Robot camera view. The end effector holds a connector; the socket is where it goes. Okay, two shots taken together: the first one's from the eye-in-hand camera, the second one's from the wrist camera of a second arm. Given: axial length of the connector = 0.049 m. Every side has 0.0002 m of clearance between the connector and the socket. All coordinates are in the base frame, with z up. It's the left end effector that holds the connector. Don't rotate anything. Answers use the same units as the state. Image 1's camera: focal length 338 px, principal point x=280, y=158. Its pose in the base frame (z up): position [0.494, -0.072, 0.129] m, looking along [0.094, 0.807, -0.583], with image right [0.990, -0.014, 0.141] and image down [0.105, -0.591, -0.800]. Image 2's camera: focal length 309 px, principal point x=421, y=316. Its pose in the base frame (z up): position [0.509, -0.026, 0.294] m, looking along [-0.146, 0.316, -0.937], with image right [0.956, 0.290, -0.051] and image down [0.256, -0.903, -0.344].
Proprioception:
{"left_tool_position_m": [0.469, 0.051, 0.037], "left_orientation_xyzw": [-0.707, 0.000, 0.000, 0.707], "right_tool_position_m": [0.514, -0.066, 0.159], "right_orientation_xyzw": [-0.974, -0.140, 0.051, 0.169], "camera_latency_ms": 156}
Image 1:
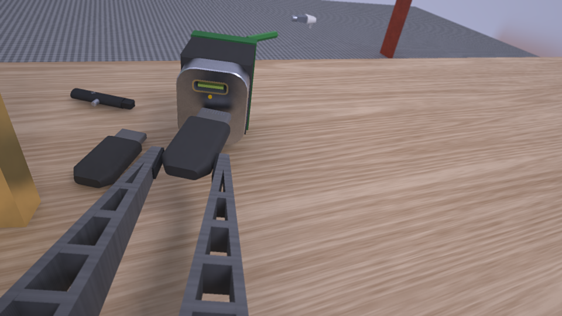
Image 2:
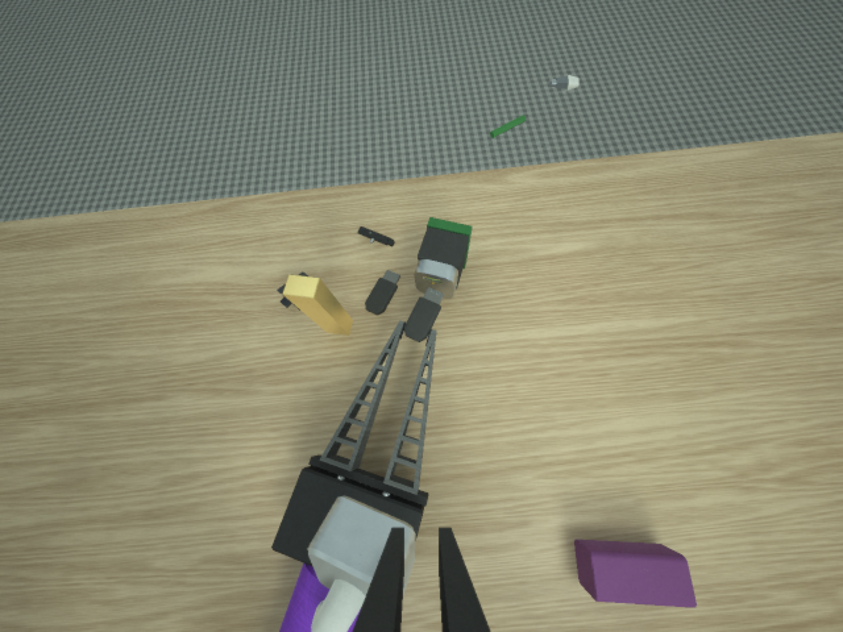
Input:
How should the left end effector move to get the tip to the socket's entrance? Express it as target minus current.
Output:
[-0.004, 0.004, 0.013]
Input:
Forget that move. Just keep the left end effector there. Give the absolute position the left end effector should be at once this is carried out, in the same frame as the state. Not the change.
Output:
[0.469, 0.051, 0.037]
